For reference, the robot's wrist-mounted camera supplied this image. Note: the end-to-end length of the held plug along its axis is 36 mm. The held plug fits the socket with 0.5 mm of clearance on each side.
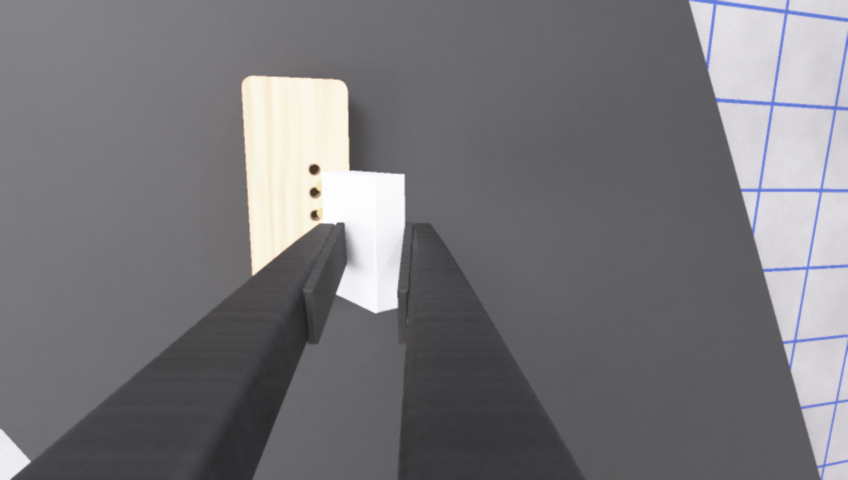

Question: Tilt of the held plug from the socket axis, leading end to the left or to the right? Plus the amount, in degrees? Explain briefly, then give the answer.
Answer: Leading end at (322, 226)
30 mm back along its center line: (376, 240)
If it were straight, that would be at (332, 245)
The difference has a component of 45.4 px to the right
At about 4.06 px/mm, that's 45.4 / 4.06 = 11.2 mm
Its rear end leans asin(11.2 / 30) = 22° that way, so its leading end points to the left
=> 22 deg left

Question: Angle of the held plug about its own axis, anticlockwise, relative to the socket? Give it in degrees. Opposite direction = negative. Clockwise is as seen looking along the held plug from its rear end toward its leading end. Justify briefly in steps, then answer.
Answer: Across its leading end, its midline runs from (320, 180) to (324, 269)
Matched to the socket, that would run from (321, 180) to (323, 269)
So it's rolled about 1° anticlockwise
=> +1

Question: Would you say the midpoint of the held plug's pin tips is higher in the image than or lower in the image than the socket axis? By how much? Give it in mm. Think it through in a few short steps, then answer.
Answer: Leading end at (322, 226), socket at (316, 204)
Gap along the axis ≈ 27.9 mm
Pushed straight in, it lands at (315, 213)
Its miss has a component of 9.0 px toward the bottom of the picture
Scale that way ≈ 2.83 px/mm
Offset = 9.0 / 2.83 = 3.2 mm
=> 3.2 mm lower

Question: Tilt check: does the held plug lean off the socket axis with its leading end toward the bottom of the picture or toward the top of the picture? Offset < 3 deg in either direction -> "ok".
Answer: ok
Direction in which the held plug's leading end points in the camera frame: [-0.61, -0.14, 0.78]
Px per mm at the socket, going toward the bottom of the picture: 2.8
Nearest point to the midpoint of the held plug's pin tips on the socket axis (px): (322, 215)
